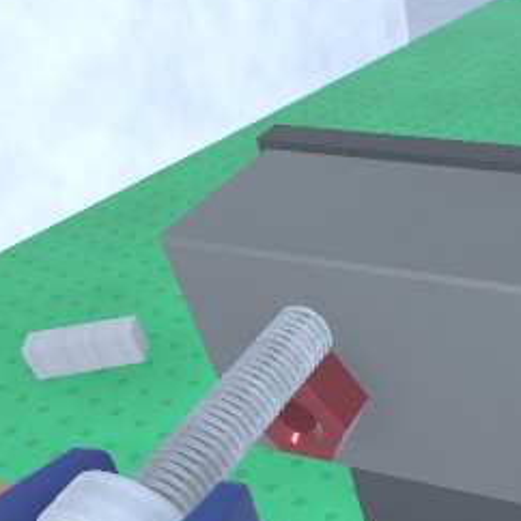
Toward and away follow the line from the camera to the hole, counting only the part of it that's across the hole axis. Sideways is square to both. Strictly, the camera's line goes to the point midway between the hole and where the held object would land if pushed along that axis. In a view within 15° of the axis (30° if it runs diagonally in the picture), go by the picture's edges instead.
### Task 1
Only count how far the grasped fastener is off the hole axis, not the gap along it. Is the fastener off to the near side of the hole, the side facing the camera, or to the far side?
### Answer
near
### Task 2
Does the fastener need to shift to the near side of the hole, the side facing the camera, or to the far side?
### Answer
far
